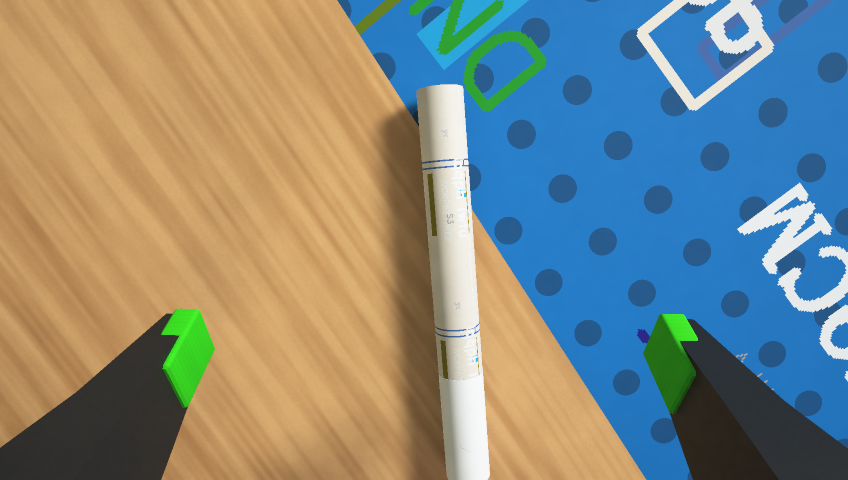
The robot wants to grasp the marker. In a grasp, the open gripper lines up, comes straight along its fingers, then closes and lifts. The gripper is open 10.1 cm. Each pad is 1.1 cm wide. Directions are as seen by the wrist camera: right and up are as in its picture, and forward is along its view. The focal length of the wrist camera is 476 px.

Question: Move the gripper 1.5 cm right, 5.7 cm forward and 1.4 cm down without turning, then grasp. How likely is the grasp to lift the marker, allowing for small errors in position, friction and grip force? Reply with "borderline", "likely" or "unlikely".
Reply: borderline

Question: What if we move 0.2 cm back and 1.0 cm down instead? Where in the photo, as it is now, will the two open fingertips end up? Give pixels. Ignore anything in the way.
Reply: [204, 373] and [654, 378]

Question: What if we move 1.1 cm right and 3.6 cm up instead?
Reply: [256, 170] and [698, 173]
